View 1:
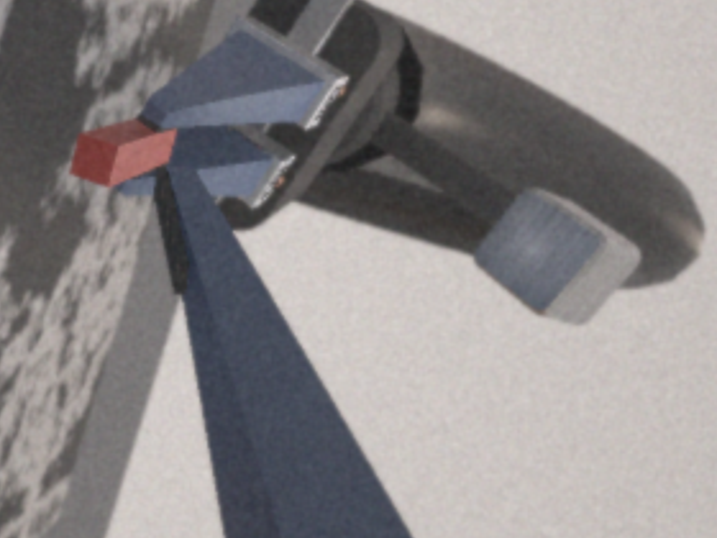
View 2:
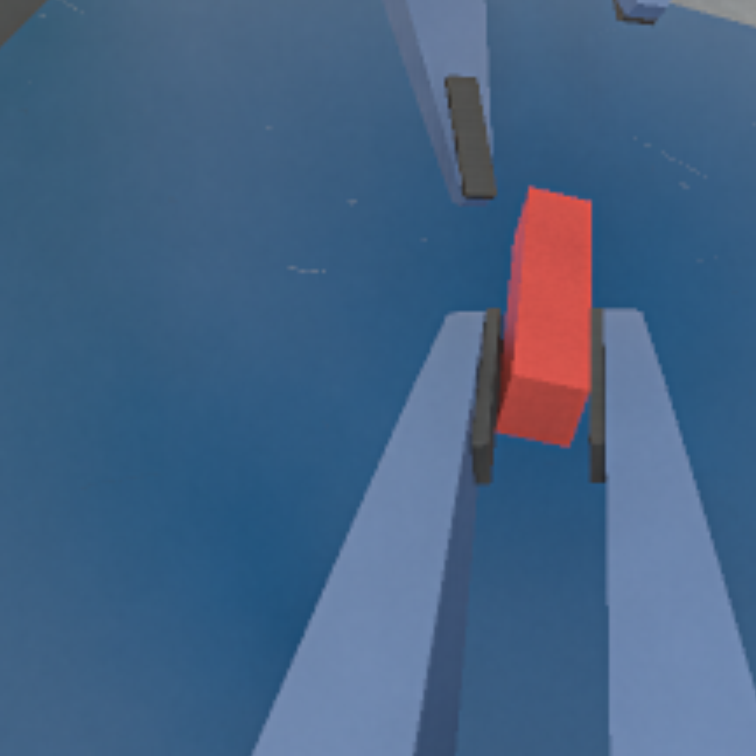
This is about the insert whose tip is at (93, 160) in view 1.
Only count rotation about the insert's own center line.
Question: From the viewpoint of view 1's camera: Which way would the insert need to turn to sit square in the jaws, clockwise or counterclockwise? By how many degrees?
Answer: Clockwise, 16 deg
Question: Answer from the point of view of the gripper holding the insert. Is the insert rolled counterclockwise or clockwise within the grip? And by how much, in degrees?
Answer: Clockwise, 16 deg
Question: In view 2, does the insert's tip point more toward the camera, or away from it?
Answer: Away
